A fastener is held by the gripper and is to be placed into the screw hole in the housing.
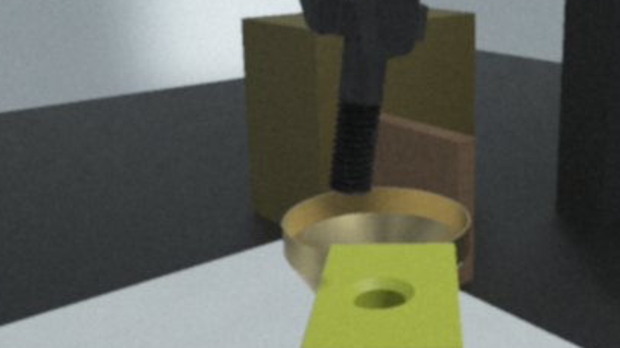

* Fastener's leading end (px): [350, 188]
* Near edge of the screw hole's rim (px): [380, 304]
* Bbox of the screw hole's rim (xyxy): [353, 280, 405, 304]
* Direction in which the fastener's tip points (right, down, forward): [-0.13, 0.97, 0.23]
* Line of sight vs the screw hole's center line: 64°
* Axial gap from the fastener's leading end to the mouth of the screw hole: 14 mm
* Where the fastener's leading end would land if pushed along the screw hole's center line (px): [354, 289]
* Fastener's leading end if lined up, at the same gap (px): [376, 190]
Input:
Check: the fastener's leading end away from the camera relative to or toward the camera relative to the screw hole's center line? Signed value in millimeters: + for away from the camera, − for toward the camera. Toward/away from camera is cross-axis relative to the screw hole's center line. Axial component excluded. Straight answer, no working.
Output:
1
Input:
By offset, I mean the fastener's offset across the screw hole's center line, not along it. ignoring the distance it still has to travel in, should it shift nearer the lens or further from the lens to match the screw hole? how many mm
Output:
nearer the lens, 1 mm
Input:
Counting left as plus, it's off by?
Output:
3 mm
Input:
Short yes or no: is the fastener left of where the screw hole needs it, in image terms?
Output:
Yes
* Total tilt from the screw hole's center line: 8°
